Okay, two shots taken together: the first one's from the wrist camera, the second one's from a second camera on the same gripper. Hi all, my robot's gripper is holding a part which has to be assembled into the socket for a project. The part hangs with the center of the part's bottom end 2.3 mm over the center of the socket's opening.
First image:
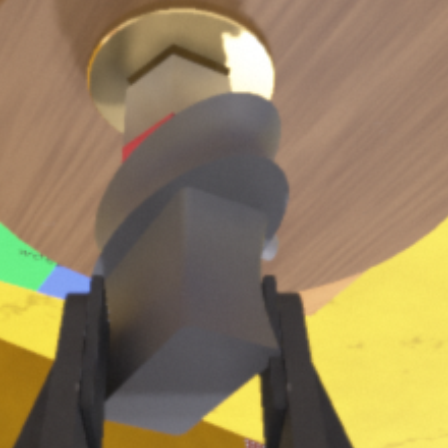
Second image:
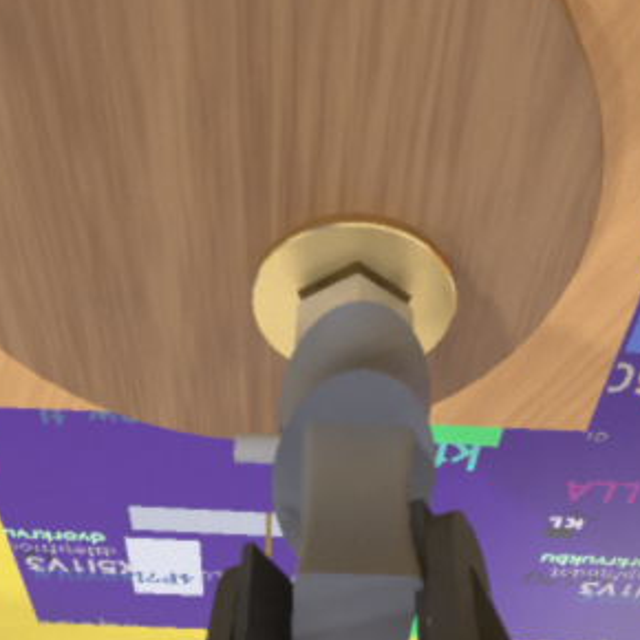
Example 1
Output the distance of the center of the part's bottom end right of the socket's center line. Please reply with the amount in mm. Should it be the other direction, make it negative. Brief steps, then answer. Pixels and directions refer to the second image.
Tip at [354, 316], socket at [353, 307]
Gap along the axis ≈ 2.3 mm
Pushed straight in, it lands at [354, 307]
Its miss has a component of 0.6 px right
Scale that way ≈ 5.6 px/mm
Offset = 0.6 / 5.6 = 0.1 mm
So: 0.1

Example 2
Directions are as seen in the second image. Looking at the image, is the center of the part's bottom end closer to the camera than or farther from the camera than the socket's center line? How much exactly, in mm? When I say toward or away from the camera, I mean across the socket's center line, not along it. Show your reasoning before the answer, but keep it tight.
The second image: tip at [354, 316], socket at [353, 307]
The first image: tip at [180, 93], socket at [181, 86]
Let g be the gap along the axis, d the offset away from the second image's camera, and s the offset to the right in the second image
s ≈ 0.1 mm
In the second image it looks 1.6 mm out along the axis: 0.67 g + 0.74 d = 1.6
In the first image it looks 1.5 mm out along the axis: 0.67 g - 0.67 d - 0.3 s = 1.5
Solving: g = 2.3 mm, d = 0.0 mm
So: 0.0 mm

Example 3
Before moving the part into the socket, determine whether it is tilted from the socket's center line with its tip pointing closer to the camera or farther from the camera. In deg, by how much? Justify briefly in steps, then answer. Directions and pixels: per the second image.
Tip at [354, 316]
50 mm back along its center line: [352, 561]
If it were straight, that would be at [354, 561]
The difference has a component of 0.4 px farther from the camera
At about 3.84 px/mm, that's 0.4 / 3.84 = 0.1 mm
Its rear end leans asin(0.1 / 50) = 0° that way
So: 0°
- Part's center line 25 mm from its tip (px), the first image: [181, 193]
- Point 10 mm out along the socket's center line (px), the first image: [180, 122]
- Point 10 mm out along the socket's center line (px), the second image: [353, 346]
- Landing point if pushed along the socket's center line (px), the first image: [180, 85]
